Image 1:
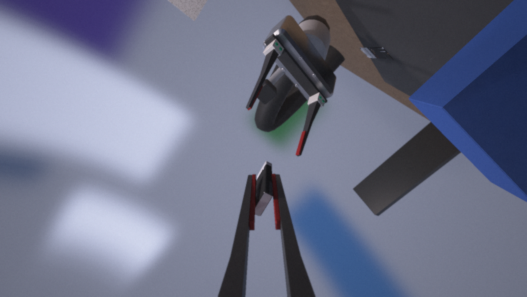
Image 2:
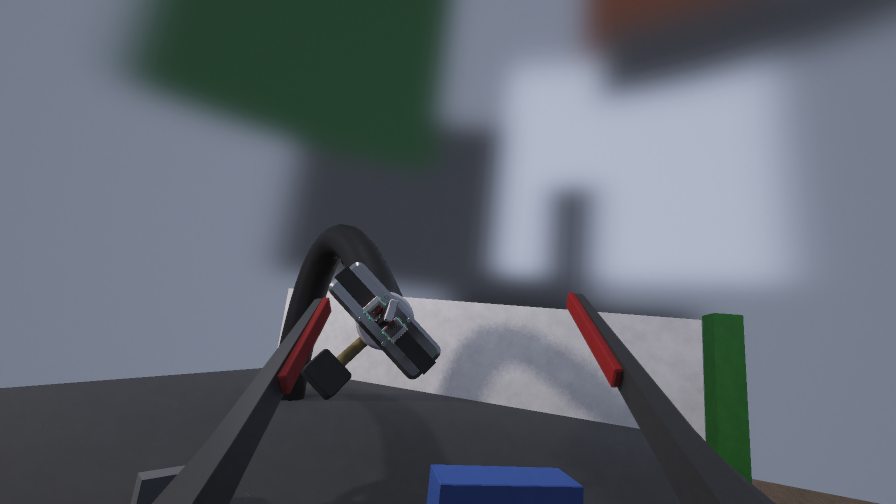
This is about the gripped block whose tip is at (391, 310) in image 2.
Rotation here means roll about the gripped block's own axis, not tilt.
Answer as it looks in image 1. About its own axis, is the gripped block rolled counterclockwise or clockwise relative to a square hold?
Clockwise
